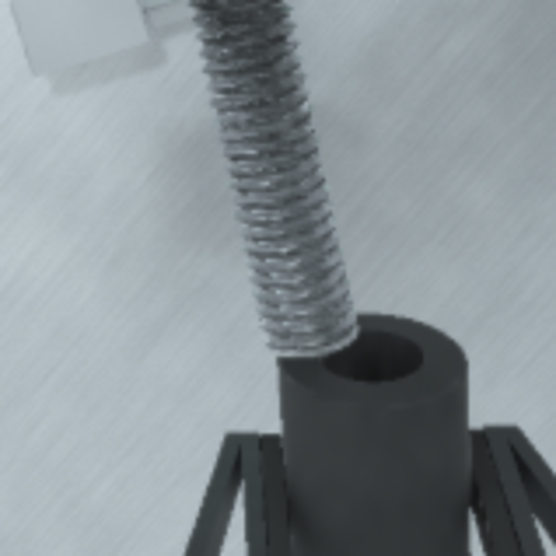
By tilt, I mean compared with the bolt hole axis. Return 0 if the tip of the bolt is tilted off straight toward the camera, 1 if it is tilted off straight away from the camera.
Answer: 0
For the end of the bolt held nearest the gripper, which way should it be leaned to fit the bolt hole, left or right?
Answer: right
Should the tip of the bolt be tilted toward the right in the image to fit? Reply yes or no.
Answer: no
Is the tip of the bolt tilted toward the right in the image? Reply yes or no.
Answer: yes
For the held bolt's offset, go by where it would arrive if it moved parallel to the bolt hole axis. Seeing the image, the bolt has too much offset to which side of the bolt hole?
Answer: The left
